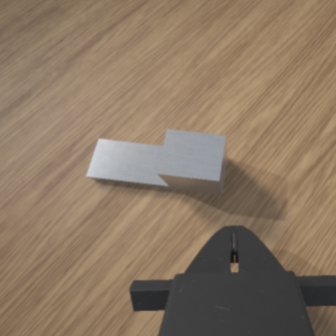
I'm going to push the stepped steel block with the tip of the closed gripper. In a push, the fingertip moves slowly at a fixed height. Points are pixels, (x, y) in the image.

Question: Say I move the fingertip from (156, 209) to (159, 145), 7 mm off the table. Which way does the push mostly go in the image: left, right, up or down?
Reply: up

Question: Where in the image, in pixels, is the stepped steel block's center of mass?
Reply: (178, 164)

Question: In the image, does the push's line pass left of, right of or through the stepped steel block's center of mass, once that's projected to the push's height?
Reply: Left of it

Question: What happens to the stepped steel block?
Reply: It slides, and turns clockwise by about 40° (seen from above).
